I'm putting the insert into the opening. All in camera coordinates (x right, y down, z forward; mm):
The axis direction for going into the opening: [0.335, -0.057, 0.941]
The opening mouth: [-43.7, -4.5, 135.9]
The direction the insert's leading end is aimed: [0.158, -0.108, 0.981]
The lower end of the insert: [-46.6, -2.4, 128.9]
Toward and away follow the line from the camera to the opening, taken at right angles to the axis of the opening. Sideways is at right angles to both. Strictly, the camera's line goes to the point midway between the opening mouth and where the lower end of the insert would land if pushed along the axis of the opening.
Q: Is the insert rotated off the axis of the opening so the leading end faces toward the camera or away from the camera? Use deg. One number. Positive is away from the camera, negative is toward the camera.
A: 10
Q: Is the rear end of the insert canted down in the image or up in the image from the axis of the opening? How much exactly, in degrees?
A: down, 3°
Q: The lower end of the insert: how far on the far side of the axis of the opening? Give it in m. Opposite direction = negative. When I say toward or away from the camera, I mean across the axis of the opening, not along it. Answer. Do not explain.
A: 0.0004
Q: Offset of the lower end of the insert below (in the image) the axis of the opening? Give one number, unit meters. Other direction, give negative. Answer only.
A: 0.0017
